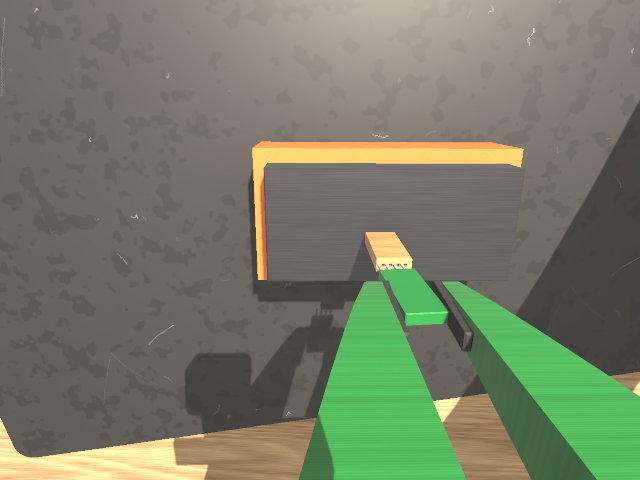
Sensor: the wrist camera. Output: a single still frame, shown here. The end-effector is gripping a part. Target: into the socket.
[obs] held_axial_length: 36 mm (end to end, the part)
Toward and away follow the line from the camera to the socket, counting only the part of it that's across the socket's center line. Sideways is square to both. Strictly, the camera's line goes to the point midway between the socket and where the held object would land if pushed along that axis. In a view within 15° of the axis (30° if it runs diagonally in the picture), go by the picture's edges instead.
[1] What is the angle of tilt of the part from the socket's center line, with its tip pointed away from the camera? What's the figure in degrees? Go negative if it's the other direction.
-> -4

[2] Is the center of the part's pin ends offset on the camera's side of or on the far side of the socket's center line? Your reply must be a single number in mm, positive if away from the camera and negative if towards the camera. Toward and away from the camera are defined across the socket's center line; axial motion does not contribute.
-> -4

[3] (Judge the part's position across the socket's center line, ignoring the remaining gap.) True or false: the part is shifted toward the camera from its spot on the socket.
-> True

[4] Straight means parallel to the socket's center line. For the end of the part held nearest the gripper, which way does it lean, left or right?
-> right

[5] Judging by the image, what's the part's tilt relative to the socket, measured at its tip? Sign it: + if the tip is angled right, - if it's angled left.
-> -4°

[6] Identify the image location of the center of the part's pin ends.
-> (389, 264)

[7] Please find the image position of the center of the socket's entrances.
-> (394, 265)

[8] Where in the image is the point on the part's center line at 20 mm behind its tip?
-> (408, 291)

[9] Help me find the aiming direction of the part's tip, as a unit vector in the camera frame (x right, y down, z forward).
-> [-0.10, -0.33, 0.94]

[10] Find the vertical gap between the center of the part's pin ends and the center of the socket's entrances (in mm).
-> 6

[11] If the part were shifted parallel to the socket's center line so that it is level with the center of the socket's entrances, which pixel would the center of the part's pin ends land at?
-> (386, 257)

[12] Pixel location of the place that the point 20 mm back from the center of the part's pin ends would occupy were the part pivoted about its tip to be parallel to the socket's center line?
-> (402, 290)
